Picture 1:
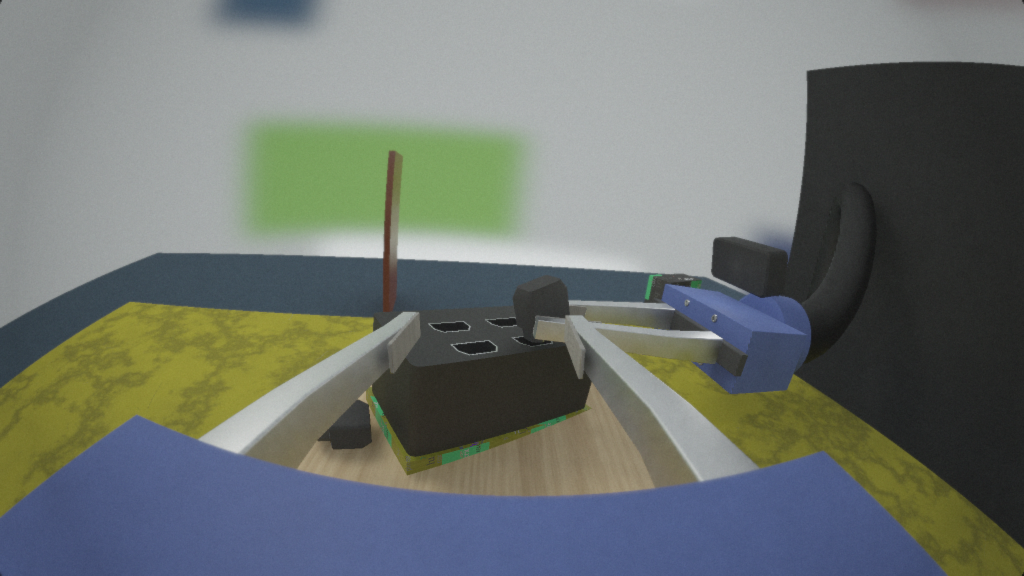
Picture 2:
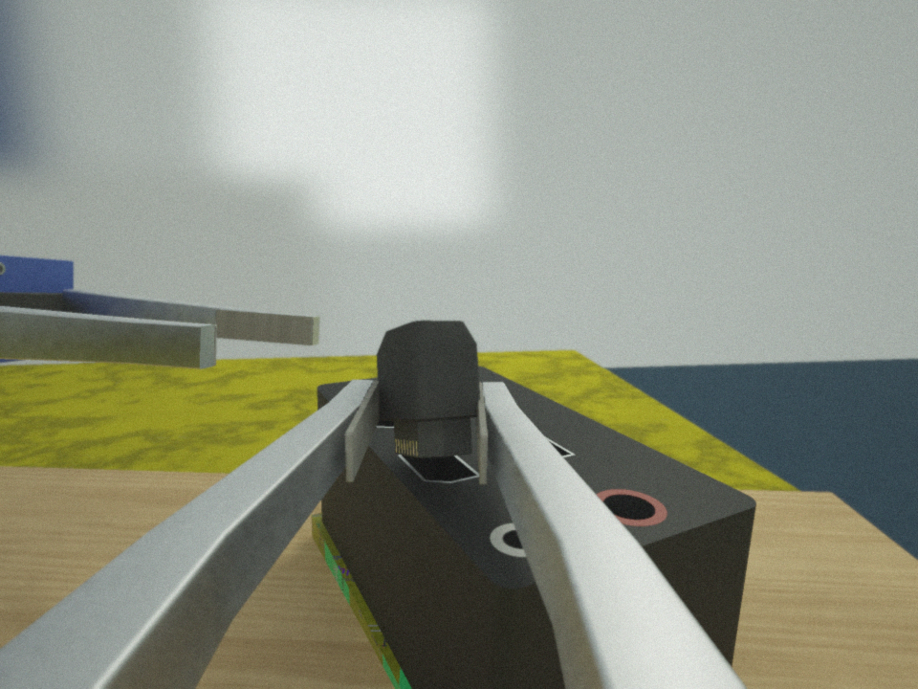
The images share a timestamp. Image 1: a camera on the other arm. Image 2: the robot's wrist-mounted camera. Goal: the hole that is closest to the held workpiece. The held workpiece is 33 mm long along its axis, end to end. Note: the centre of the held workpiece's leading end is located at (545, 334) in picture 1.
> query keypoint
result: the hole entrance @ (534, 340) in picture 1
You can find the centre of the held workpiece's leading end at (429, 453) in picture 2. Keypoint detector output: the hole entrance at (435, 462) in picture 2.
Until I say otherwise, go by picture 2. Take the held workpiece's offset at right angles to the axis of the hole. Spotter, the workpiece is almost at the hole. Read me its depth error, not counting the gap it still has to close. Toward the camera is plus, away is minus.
+5.4 mm
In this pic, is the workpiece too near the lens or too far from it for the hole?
Too near
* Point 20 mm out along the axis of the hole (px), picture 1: (540, 309)
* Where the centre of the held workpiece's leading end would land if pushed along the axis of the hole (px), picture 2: (429, 471)
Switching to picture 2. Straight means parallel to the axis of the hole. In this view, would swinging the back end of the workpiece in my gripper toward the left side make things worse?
Yes
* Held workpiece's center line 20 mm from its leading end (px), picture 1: (541, 303)
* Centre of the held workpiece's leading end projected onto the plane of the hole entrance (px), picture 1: (543, 341)
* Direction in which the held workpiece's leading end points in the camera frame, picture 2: [0.06, 0.99, -0.10]
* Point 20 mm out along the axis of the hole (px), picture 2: (436, 391)
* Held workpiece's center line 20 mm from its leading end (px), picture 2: (425, 376)
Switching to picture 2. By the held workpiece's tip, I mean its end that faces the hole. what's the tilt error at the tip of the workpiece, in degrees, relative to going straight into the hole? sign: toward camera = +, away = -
+18.7°
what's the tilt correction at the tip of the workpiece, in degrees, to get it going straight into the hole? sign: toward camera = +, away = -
-18.7°
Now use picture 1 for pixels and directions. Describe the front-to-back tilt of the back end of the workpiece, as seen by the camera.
Leaning toward the camera
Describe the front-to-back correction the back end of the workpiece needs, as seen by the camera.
Leaning away from the camera
